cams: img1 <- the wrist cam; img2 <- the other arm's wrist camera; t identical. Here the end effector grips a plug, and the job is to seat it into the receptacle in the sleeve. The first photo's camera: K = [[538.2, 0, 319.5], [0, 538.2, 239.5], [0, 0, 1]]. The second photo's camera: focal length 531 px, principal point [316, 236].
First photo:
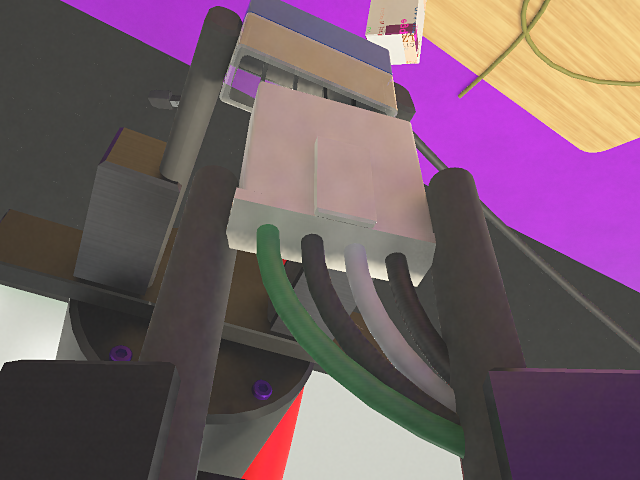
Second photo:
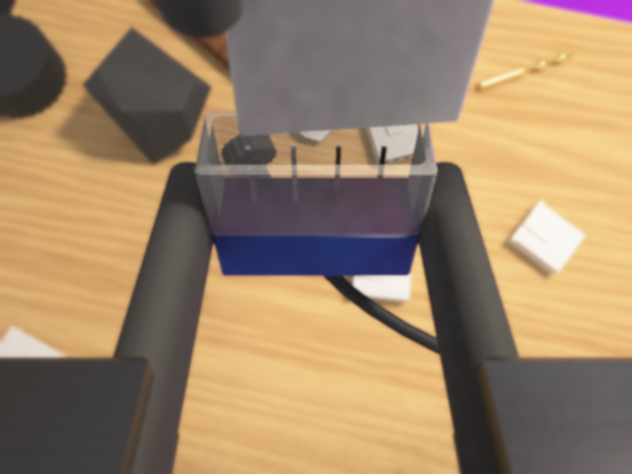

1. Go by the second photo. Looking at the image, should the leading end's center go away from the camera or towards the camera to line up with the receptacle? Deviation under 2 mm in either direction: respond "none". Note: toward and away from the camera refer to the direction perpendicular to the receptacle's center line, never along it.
none
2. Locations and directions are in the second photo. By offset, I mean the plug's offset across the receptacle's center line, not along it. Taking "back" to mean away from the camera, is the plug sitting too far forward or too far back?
too far back
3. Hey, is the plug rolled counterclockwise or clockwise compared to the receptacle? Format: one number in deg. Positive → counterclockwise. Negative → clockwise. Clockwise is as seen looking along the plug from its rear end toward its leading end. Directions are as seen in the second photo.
+7
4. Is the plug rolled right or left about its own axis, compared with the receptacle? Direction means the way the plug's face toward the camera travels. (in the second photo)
right
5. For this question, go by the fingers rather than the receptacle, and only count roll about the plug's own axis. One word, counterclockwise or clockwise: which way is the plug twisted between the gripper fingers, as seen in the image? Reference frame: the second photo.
clockwise
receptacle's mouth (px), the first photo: [309, 106]
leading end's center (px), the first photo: [330, 121]
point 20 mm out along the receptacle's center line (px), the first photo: [303, 176]
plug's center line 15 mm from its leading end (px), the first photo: [331, 176]
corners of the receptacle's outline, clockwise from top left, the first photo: [243, 52], [390, 114], [366, 152], [226, 97]
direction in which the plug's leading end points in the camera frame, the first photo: [0.00, -0.71, 0.70]
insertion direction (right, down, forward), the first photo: [0.02, -0.71, 0.70]
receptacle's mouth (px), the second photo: [316, 139]
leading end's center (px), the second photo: [346, 107]
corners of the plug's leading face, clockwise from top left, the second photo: [236, 92], [442, 80], [460, 123], [238, 138]
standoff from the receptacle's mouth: 4.2 mm
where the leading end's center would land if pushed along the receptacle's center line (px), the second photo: [344, 133]
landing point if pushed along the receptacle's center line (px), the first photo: [331, 108]
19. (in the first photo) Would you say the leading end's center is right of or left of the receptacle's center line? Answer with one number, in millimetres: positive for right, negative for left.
+3.9
